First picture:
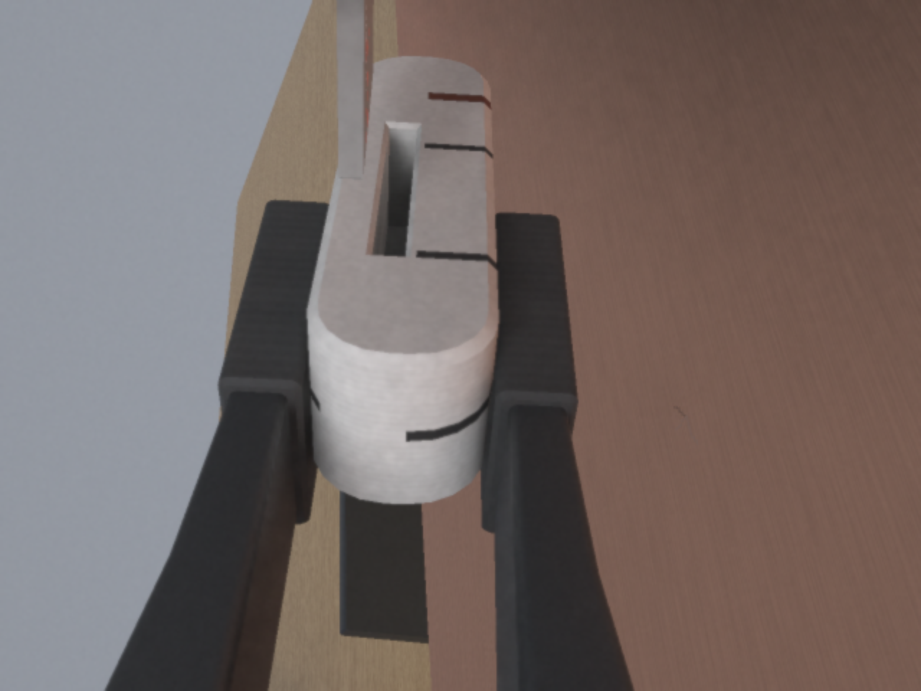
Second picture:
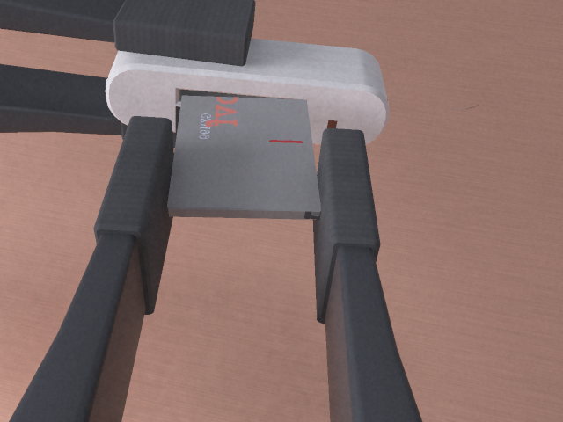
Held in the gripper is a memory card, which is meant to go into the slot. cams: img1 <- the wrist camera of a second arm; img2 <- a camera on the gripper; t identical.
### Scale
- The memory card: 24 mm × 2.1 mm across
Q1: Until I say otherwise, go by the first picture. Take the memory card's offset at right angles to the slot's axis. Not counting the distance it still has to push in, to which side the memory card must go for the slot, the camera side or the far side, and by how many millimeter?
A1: To the camera side, 1 mm.
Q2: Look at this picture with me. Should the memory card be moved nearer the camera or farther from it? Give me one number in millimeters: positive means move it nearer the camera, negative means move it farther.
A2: +1 mm
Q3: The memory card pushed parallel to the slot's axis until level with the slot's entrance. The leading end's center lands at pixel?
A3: [357, 174]
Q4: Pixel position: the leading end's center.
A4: [357, 121]
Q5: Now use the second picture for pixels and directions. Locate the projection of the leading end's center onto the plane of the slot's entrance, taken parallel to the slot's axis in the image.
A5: [245, 86]
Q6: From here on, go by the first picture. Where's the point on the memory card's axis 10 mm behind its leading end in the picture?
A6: [357, 16]
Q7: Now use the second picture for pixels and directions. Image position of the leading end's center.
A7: [244, 101]
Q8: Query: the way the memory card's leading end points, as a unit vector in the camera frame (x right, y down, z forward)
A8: [-0.04, -0.68, 0.73]
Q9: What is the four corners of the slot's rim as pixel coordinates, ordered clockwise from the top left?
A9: [177, 90], [300, 101], [298, 113], [177, 102]
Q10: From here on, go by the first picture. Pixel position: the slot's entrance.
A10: [396, 182]
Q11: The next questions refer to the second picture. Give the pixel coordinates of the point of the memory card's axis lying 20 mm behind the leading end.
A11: [244, 166]
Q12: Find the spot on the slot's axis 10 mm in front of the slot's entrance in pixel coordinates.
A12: [236, 130]
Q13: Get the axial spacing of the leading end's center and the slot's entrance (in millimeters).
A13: 6
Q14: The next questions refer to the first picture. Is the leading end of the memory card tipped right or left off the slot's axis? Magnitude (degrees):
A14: 0 deg
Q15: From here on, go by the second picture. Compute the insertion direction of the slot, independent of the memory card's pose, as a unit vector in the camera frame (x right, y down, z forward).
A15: [0.00, -0.68, 0.74]
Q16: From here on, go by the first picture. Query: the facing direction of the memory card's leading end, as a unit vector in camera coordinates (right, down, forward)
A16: [-0.06, 0.81, 0.59]
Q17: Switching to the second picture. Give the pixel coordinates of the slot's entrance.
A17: [239, 102]
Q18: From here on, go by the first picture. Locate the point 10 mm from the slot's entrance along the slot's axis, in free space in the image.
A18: [398, 86]
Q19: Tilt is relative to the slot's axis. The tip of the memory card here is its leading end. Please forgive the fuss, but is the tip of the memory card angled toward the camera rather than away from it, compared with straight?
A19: Yes
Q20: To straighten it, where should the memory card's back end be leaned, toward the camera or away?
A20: It should be leaned toward the camera.
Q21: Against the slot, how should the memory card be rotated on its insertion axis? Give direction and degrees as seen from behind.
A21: Clockwise 2°
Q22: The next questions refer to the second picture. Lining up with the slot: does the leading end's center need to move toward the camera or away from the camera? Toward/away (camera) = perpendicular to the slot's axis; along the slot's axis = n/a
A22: away
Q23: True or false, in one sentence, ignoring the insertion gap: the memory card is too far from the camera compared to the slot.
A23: False, it is not too far from the camera.
